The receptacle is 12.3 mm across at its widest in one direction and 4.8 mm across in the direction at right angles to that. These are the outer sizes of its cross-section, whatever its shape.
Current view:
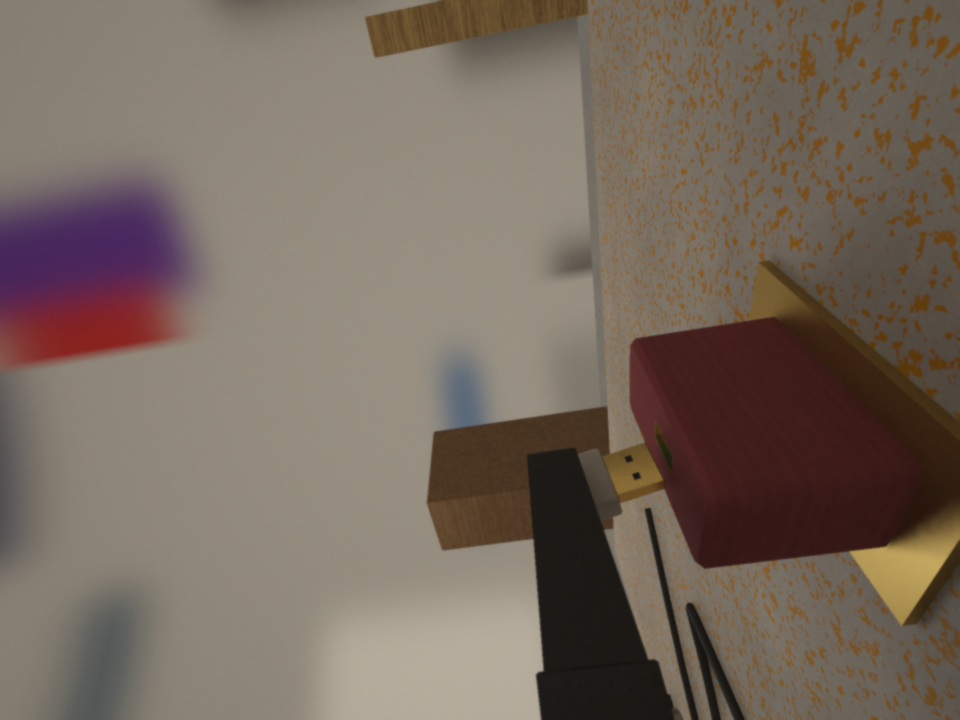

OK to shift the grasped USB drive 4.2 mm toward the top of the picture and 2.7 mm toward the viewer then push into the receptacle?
Not yet. Swing the grasped USB drive's tail end 10.6 degrees toward the top of the picture and 5.7 degrees toward the viewer, pivoting on its tip. Roll it 7.7 degrees anticlockwise, as seen from its tail end. Then make that move, and guide it straight in.

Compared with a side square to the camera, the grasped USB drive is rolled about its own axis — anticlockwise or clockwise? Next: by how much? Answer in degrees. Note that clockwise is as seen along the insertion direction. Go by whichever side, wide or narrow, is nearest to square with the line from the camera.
anticlockwise, 30.4 degrees

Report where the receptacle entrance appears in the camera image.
(663,446)

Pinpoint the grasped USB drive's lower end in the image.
(655,464)

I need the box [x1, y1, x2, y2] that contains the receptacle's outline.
[655, 422, 672, 471]

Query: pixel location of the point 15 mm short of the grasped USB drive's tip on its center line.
(599,483)

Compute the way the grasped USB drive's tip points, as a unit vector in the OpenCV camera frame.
[0.93, -0.35, -0.12]

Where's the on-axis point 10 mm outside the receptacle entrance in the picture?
(623,451)

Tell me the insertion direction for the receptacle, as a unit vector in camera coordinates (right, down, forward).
[0.99, -0.15, -0.07]

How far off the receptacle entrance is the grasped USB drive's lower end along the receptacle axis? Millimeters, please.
2.2 mm

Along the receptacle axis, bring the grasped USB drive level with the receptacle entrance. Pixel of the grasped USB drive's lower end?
(664,463)

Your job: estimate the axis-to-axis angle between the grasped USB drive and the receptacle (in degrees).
12.0 degrees
